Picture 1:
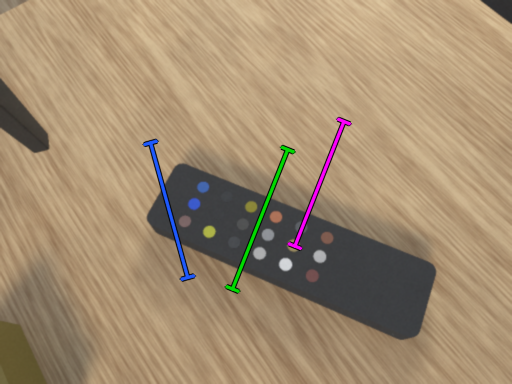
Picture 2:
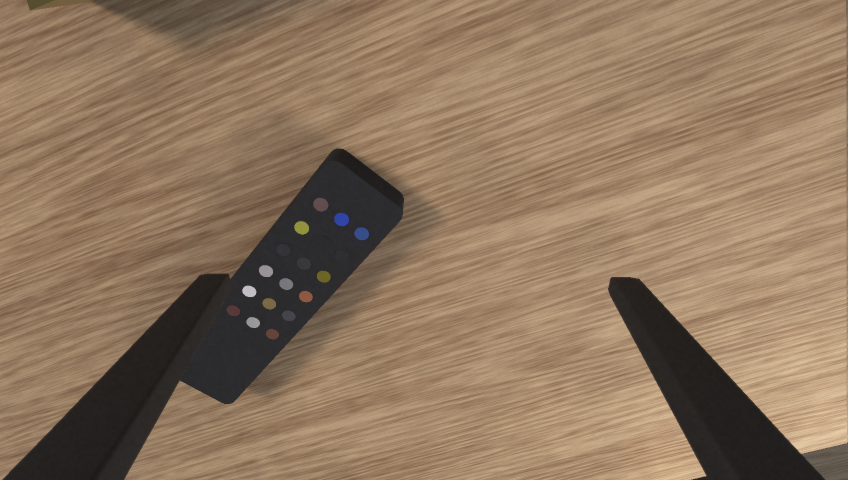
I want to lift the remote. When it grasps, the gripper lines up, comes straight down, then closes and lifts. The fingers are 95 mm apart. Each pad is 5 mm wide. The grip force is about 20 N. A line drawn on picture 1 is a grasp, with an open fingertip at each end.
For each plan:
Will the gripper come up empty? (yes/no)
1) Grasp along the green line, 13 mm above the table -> no
